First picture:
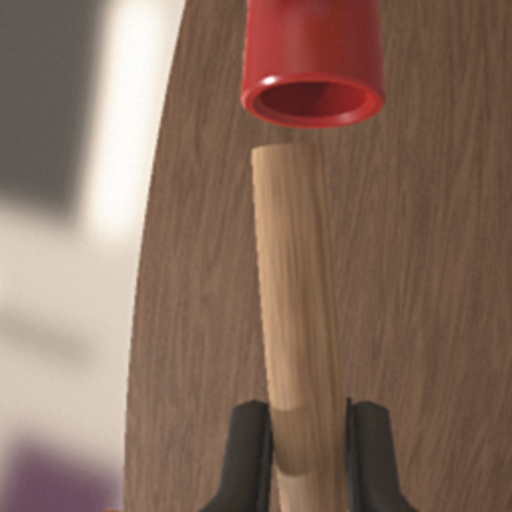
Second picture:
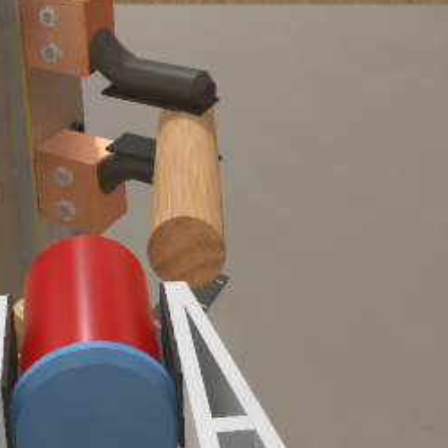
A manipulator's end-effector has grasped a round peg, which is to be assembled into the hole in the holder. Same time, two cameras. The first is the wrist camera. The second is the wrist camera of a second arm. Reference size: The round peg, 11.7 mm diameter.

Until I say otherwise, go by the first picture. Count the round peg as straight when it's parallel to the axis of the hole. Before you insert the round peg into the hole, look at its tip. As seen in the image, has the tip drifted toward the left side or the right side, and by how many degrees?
The left side, 4.4 degrees

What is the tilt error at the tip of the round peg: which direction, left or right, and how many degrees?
Left, 4.4°

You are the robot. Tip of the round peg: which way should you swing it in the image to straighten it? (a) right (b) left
a

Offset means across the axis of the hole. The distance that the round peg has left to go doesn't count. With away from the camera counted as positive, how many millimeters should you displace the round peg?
-15 mm

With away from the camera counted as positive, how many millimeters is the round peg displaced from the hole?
15 mm

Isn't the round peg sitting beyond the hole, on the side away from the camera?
Yes

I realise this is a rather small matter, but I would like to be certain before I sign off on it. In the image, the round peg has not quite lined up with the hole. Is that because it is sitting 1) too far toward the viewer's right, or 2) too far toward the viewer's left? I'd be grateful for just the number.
2

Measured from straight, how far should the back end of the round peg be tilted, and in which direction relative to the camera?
8.5°, toward the camera

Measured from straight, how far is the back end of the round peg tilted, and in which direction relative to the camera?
8.5°, away from the camera
